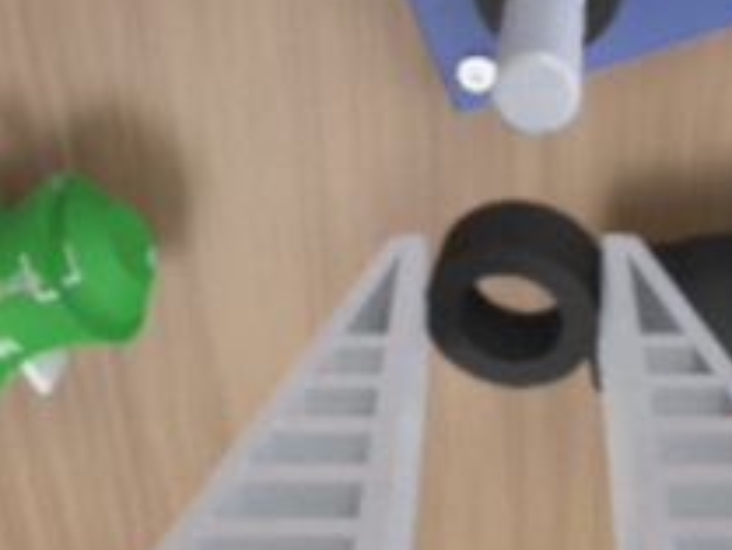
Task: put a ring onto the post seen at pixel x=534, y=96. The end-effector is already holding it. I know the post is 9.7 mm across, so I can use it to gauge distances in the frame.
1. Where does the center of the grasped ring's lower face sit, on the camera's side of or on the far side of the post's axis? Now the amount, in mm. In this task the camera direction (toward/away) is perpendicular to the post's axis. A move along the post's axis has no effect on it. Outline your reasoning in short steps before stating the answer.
Leading end at (522, 269), post at (534, 96)
Gap along the axis ≈ 3.9 mm
Pushed straight on, it lands at (524, 252)
Its miss has a component of 155.7 px away from the camera
Scale that way ≈ 7.94 px/mm
Offset = 155.7 / 7.94 = 19.6 mm
Final answer: 19.6 mm to the far side

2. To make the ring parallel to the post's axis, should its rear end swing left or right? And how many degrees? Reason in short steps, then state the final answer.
Leading end at (522, 269)
10 mm back along its center line: (508, 323)
If it were straight, that would be at (517, 317)
The difference has a component of 8.3 px left
At about 9.24 px/mm, that's 8.3 / 9.24 = 0.9 mm
Its rear end leans asin(0.9 / 10) = 5° that way, so its leading end points right
Final answer: 5° right
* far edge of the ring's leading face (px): (515, 335)
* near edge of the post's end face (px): (537, 61)
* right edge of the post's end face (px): (571, 101)
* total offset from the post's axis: 19.6 mm
